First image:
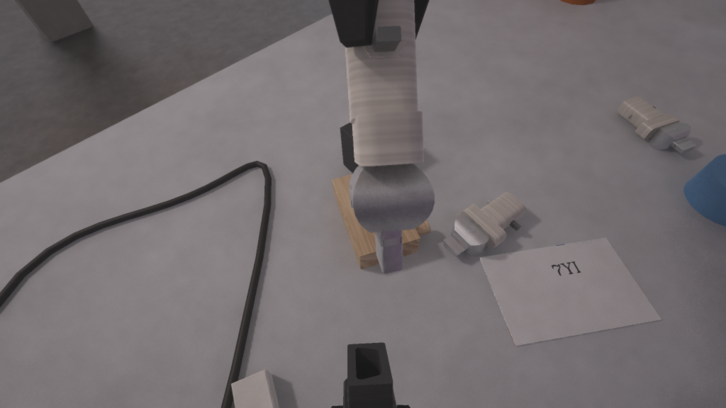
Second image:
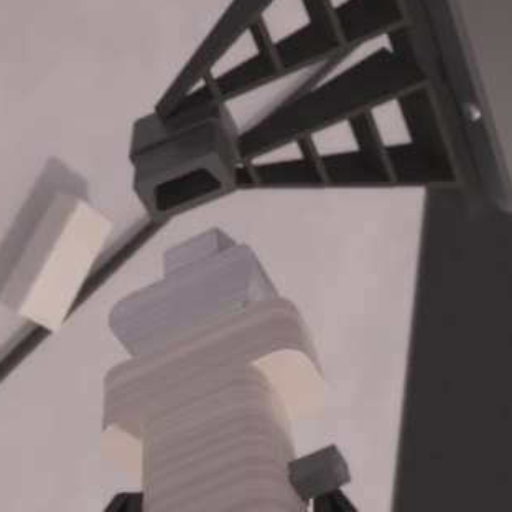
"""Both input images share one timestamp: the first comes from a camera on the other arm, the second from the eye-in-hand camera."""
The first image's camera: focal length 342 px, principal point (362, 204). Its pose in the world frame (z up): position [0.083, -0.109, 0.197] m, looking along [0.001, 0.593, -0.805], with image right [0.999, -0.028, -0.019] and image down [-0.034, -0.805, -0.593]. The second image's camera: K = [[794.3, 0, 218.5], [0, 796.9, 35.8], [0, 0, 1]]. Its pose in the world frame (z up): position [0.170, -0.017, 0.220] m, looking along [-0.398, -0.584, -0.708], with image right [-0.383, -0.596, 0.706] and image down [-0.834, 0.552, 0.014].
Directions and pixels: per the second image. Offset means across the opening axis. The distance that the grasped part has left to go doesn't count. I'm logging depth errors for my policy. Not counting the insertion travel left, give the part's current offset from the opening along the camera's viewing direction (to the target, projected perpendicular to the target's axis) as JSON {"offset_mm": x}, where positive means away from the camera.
{"offset_mm": -7.3}

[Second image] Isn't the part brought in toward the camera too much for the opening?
Yes

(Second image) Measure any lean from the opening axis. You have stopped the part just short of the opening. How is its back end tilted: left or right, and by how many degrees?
Right, 4°

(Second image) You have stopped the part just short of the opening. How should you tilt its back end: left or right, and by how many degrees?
Left, 4°

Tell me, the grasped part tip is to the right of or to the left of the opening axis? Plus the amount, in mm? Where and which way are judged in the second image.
2.1 mm right

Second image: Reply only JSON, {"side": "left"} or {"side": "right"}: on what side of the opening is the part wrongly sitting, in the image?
{"side": "right"}
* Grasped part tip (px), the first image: (389, 263)
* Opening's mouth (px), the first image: (368, 361)
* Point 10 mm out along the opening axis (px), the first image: (366, 324)
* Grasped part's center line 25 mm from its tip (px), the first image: (384, 157)
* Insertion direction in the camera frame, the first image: [0.03, 0.99, 0.10]
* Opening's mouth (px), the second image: (184, 188)
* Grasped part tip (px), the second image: (196, 248)
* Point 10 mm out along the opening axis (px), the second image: (184, 219)
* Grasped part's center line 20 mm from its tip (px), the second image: (206, 338)
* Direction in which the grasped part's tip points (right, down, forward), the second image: [-0.10, -0.42, 0.90]
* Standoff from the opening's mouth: 27.2 mm
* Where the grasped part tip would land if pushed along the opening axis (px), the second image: (195, 158)
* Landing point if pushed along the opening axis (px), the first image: (392, 372)
